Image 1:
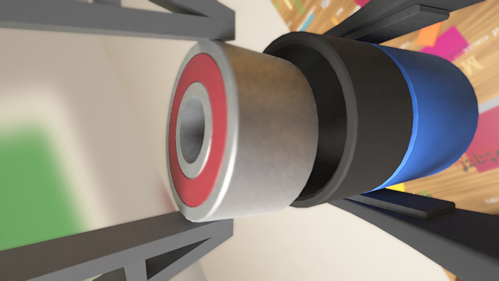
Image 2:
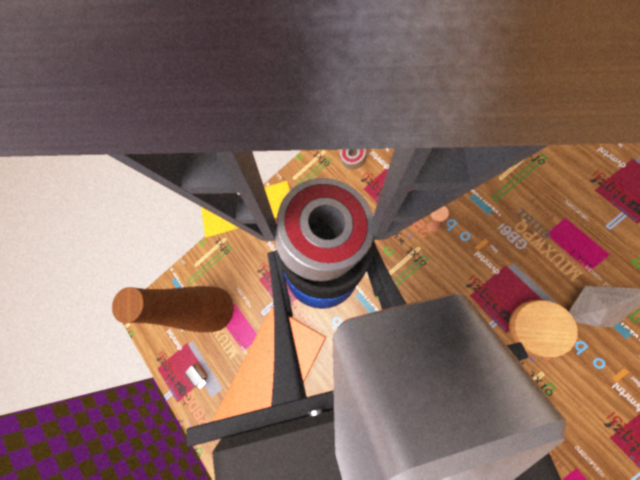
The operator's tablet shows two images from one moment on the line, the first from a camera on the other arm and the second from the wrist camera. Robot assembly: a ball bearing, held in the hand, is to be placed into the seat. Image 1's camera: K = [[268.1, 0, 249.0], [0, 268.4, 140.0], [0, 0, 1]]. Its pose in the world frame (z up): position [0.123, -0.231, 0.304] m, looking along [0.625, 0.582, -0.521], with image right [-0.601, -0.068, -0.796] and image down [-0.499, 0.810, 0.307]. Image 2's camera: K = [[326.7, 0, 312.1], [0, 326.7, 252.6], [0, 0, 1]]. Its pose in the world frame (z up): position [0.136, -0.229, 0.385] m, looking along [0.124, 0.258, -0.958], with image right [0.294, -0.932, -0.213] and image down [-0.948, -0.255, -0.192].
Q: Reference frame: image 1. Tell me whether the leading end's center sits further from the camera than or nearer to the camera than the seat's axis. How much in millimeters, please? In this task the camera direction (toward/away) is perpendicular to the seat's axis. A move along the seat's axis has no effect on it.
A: Further, 1.1 mm
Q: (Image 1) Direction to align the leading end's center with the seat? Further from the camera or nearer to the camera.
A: Nearer
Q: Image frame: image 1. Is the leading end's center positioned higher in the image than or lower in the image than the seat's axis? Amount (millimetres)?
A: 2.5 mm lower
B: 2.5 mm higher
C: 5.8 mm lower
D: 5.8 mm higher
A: A
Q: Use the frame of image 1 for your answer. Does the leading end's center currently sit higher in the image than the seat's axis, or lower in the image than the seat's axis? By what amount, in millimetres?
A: Lower, 2.5 mm
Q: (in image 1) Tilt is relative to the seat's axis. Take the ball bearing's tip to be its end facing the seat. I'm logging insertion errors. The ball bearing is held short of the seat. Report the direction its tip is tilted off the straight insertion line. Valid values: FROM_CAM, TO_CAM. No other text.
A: FROM_CAM
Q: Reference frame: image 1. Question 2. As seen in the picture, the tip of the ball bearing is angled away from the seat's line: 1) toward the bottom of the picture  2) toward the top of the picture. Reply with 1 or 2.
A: 1
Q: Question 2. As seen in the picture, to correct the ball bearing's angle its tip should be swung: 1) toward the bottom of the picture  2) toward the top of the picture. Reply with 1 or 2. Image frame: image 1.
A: 2
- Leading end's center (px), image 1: [260, 135]
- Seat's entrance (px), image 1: [283, 122]
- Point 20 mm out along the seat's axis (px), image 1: [193, 126]
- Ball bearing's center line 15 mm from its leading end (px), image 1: [192, 130]
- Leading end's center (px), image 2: [319, 237]
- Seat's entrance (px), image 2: [325, 243]
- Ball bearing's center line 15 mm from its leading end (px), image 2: [326, 222]
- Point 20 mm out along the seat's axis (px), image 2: [328, 223]
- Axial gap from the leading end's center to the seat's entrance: 5.2 mm
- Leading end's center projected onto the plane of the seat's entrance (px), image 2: [318, 242]
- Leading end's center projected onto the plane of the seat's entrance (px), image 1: [280, 133]
